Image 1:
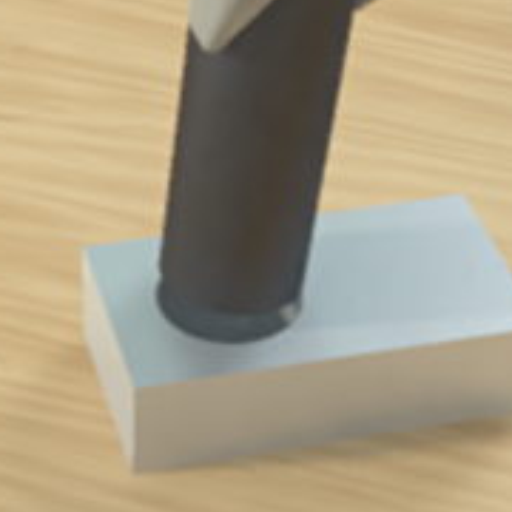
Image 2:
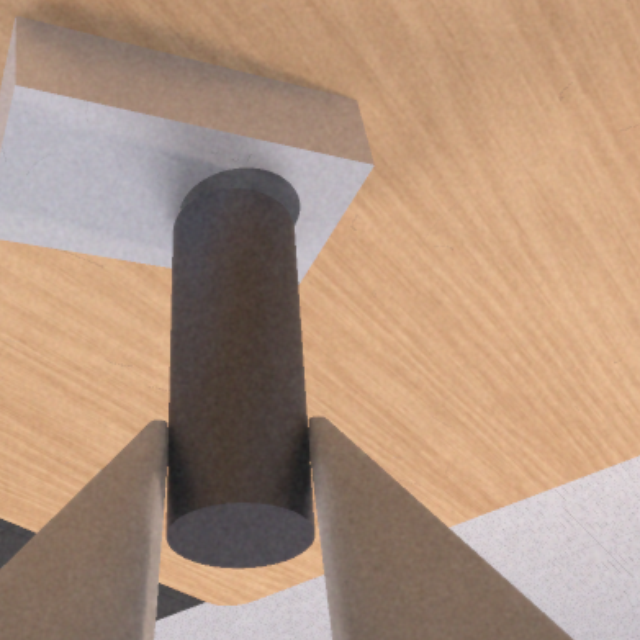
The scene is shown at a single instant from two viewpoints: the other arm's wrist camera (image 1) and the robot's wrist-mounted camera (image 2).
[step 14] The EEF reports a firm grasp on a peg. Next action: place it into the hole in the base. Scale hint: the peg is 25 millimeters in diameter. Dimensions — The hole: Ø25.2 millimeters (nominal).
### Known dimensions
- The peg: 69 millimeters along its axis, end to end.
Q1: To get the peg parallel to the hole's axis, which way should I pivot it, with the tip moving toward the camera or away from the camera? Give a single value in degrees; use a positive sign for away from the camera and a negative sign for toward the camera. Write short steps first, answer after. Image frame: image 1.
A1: If it were straight, the peg would be seen about 52° from end-on
It's seen about 55° from end-on
Its tail end leans 55 - 52 = 3° away from the camera, so its tip points toward the camera
So: 3
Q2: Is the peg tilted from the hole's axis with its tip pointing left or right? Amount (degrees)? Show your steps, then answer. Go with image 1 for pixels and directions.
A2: Tip at [231, 271]
30 mm back along its center line: [255, 118]
If it were straight, that would be at [240, 122]
The difference has a component of 14.8 px right
At about 6.3 px/mm, that's 14.8 / 6.3 = 2.3 mm
Its tail end leans asin(2.3 / 30) = 4° that way, so its tip points left
So: Left, 4°
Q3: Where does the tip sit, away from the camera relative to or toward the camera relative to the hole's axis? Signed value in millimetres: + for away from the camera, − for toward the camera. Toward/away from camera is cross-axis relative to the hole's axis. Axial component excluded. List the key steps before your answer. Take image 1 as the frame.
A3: Image 1: tip at [231, 271], hole at [229, 295]
Image 2: tip at [233, 233], hole at [239, 214]
Let g be the gap along the axis, d the offset away from image 1's camera, and s the offset to the right in image 1
s ≈ 0.1 mm
In image 1 it looks 4.2 mm out along the axis: 0.77 g + 0.63 d = 4.2
In image 2 it looks -1.8 mm across the axis (right is positive): -0.71 d - 0.7 s = -1.8
Solving: g = 3.5 mm, d = 2.4 mm
So: 2.4
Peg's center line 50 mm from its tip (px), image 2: [238, 441]
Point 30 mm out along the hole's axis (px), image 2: [257, 330]
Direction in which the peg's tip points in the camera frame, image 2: [-0.01, -0.85, 0.52]
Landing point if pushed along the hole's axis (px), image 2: [231, 221]
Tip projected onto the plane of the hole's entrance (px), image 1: [230, 287]
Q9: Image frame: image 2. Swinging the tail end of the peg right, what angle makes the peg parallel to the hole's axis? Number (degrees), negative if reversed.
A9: 5
